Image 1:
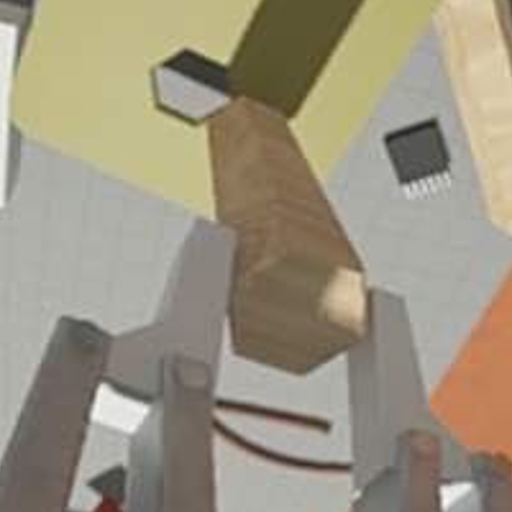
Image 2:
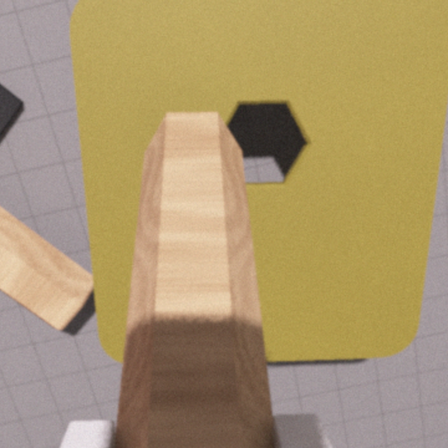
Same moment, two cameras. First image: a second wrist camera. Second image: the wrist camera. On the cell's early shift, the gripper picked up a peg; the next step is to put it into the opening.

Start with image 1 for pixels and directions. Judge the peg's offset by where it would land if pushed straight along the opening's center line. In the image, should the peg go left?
Yes
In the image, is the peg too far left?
No
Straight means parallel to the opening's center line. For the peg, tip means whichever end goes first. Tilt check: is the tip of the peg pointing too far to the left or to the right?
left
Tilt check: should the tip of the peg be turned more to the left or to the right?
right
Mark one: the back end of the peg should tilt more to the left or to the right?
left
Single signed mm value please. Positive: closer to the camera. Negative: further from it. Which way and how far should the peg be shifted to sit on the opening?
6
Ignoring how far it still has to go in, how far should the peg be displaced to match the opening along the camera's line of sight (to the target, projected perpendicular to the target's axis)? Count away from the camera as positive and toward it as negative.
-6 mm
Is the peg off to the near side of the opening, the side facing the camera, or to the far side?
far
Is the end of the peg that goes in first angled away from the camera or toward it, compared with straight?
away
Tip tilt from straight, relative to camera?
17.6° away from the camera.
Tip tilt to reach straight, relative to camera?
17.6° toward the camera.
